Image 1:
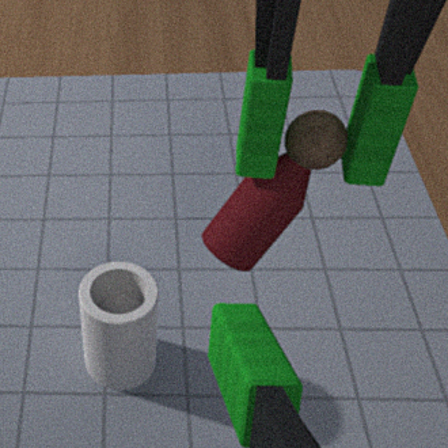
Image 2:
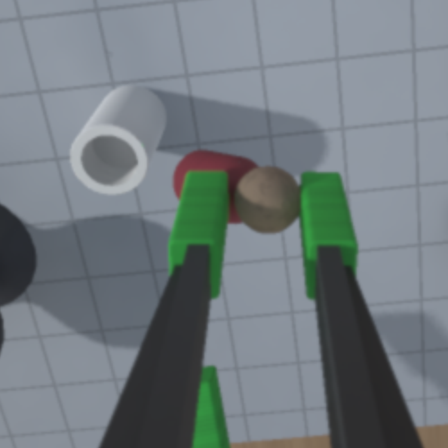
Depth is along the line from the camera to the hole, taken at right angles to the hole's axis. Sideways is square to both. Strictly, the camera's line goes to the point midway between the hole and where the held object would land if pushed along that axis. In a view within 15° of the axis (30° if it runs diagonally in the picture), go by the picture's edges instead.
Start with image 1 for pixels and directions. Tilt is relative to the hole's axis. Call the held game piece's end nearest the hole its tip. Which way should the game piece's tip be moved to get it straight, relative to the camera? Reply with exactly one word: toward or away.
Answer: away

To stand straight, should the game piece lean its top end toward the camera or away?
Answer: toward

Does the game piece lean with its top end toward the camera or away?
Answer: away

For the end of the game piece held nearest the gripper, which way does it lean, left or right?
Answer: right

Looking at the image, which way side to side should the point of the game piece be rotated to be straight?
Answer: Right

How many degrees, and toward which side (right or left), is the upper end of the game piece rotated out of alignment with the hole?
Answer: 30° to the right

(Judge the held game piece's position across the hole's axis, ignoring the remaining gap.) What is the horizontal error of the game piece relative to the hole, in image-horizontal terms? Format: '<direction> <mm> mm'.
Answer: right 31.0 mm

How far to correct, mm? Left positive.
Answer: 31.0 mm

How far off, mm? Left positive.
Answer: -31.0 mm
